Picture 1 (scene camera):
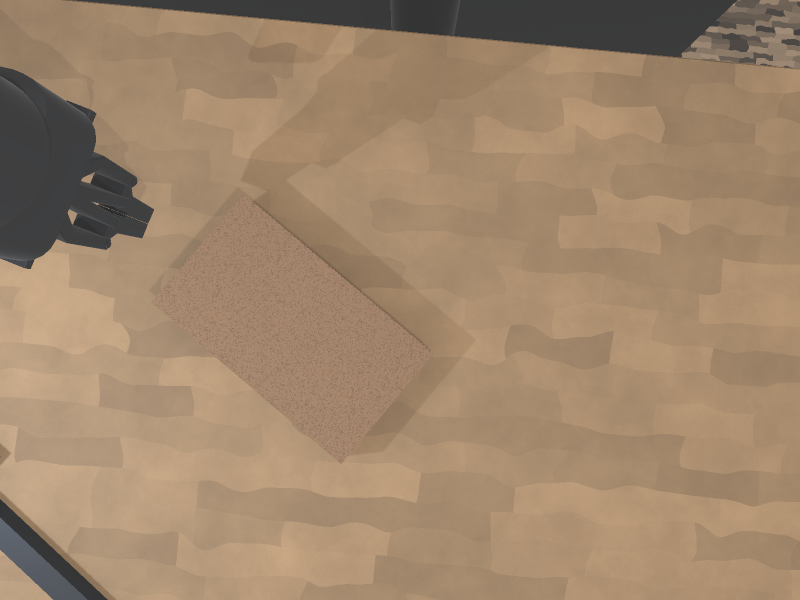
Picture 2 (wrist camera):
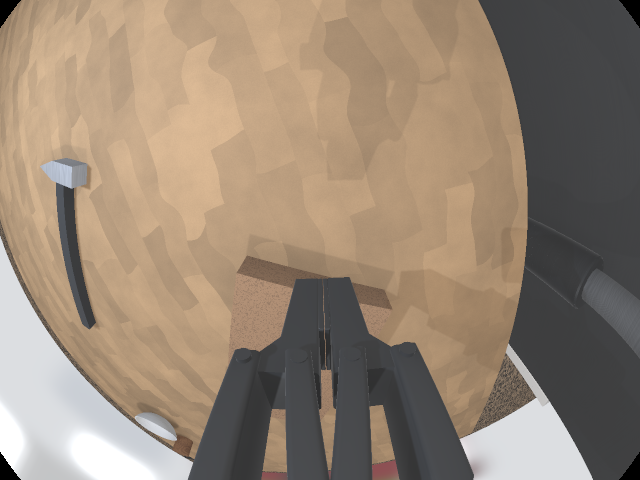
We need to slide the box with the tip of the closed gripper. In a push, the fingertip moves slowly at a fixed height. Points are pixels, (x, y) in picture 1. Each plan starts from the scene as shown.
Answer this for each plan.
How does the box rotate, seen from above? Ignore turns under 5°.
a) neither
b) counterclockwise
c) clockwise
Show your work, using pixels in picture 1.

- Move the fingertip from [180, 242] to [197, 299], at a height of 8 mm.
Center of mass: [295, 327]
Looking along the push, its line passes 73 mm right of the center of mass.
Pushing on the right turns it counterclockwise.
Answer: b

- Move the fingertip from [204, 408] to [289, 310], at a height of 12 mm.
Center of mass: [295, 327]
Looking along the push, its line passes 14 mm left of the center of mass.
Pushing on the left turns it clockwise.
Answer: c
